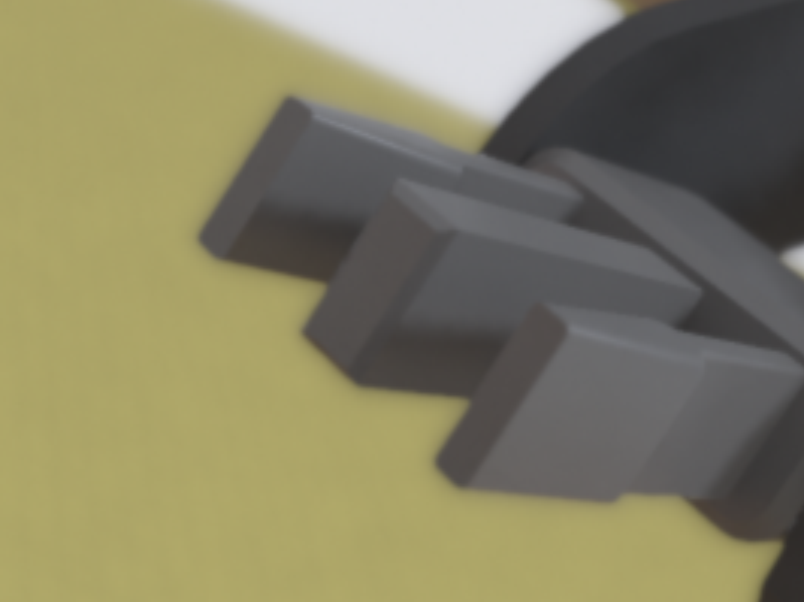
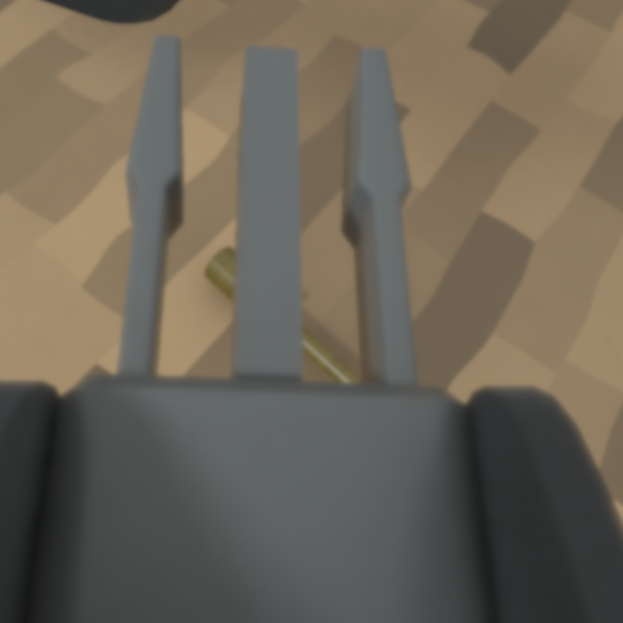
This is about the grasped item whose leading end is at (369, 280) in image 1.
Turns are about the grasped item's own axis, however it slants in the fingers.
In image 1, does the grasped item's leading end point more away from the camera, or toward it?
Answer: Toward
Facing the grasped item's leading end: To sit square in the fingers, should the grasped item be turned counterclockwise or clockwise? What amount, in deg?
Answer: 4 deg clockwise
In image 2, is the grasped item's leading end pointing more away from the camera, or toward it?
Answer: Away
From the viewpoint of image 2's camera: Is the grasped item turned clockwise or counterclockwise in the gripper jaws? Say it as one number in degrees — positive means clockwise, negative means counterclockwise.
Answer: 4
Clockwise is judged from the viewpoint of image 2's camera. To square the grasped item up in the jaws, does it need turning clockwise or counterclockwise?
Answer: Counterclockwise
